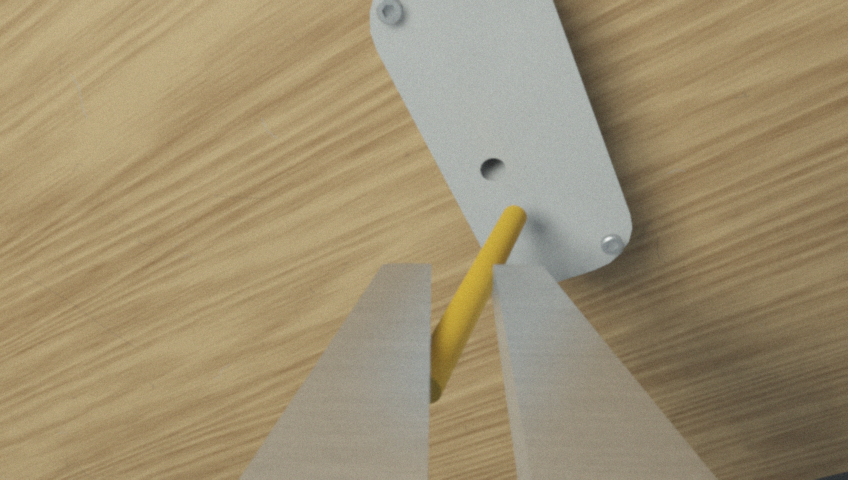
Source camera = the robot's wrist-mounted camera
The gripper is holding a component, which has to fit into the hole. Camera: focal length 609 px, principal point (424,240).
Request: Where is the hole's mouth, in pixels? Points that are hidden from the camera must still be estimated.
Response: (493,169)
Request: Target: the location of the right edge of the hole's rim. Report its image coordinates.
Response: (506,168)
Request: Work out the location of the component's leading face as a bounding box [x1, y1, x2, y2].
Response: [502, 205, 526, 227]
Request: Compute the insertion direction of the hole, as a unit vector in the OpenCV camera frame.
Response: [0.06, -0.56, 0.83]
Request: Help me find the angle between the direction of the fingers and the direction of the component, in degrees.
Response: 19 degrees
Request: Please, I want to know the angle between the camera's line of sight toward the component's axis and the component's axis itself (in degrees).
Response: 27 degrees
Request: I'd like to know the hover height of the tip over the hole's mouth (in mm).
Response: 7.7 mm
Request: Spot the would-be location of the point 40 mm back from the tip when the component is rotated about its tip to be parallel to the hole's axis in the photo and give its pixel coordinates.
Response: (531,367)
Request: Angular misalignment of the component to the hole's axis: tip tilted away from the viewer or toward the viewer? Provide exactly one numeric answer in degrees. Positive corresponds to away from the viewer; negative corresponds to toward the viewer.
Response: 9
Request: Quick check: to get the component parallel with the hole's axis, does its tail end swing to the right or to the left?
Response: Right
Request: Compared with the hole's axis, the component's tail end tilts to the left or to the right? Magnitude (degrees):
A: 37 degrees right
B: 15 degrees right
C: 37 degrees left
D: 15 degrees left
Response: D
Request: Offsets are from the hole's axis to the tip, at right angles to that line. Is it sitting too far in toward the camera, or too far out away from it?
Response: Too far out away from it
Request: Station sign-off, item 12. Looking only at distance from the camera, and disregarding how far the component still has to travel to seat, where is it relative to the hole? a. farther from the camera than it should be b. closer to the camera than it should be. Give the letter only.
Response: a
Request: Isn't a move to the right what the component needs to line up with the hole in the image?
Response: No
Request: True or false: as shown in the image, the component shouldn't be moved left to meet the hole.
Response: False
